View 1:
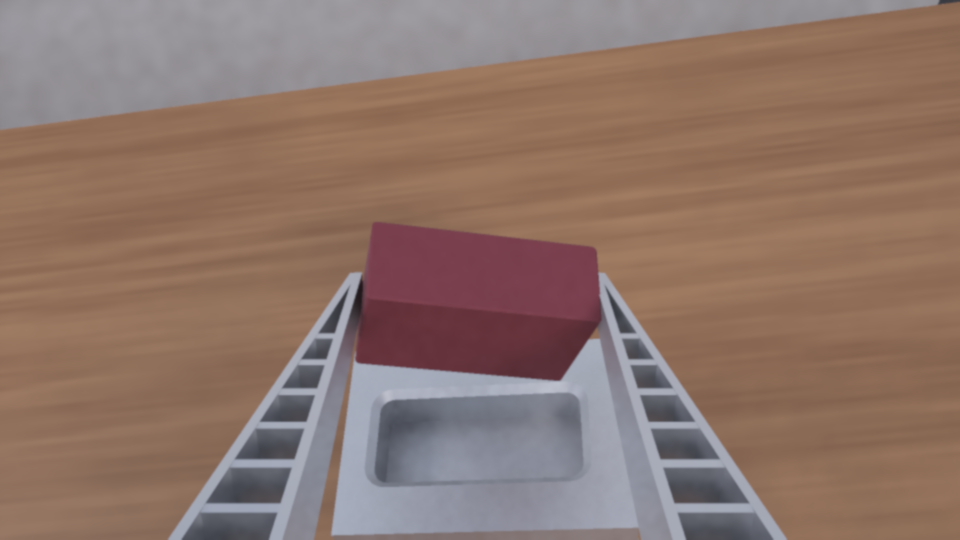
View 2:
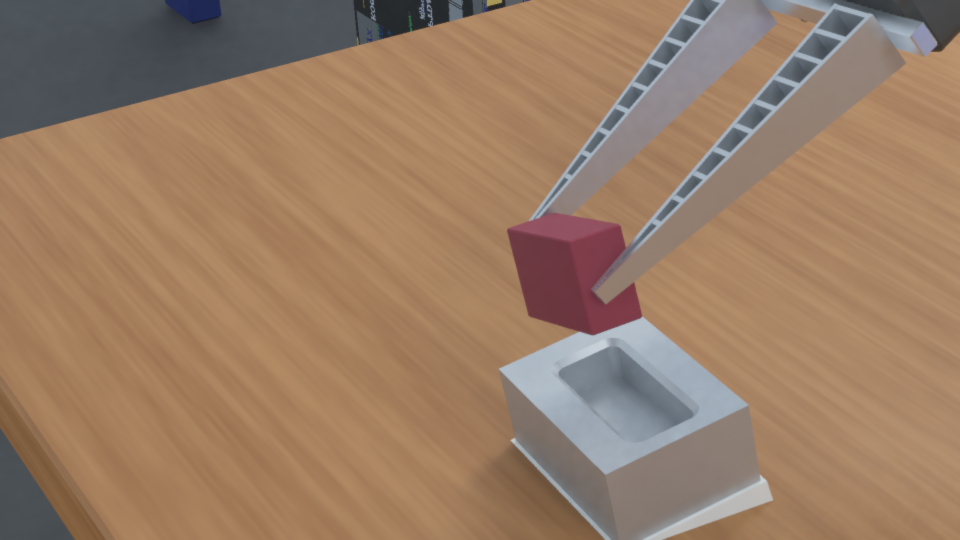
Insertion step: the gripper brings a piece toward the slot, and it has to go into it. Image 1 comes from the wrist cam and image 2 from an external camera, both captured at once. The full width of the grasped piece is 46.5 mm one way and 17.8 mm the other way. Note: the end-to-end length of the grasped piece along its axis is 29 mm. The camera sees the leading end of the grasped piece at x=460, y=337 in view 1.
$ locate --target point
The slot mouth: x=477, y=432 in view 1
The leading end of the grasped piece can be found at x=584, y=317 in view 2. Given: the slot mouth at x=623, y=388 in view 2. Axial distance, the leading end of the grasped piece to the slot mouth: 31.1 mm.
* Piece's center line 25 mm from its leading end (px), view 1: x=483, y=281
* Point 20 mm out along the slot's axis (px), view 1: x=466, y=393
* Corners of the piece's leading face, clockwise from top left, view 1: x=362, y=295, x=556, y=314, x=559, y=380, x=356, y=362
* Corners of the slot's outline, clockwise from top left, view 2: x=553, y=366, x=614, y=338, x=697, y=410, x=632, y=441
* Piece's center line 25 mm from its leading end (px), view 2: x=564, y=239
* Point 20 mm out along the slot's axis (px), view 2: x=612, y=336
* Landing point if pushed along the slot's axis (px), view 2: x=601, y=398
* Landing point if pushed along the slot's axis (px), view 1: x=478, y=404
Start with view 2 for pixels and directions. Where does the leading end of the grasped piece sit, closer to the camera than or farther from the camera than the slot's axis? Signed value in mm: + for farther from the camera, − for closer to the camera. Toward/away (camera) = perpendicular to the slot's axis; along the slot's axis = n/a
-3.1
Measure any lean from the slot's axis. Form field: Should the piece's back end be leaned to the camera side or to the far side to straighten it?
The back end should be leaned 19° to the camera side.
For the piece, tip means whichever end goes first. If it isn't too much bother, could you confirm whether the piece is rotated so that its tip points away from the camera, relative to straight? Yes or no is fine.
No
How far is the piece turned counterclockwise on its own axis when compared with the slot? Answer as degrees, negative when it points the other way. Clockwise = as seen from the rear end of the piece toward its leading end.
+1
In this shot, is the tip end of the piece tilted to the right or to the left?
It's tilted to the right.
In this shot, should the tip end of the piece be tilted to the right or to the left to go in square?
It should be tilted to the left.
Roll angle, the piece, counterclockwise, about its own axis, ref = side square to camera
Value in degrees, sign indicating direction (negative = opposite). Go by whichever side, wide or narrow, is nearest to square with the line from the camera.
+23
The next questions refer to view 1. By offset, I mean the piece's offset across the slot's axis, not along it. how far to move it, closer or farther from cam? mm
closer, 7.8 mm
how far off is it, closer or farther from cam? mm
farther, 7.8 mm
